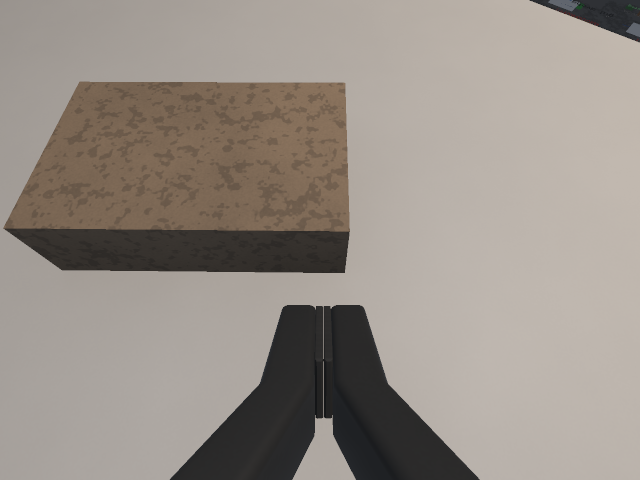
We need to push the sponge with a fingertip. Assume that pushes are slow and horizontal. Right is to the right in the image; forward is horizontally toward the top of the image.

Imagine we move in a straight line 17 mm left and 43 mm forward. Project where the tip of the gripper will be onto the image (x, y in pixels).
(273, 210)

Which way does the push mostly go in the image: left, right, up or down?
up

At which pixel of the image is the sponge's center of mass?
(207, 174)

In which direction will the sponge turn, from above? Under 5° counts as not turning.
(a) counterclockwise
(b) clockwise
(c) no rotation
a
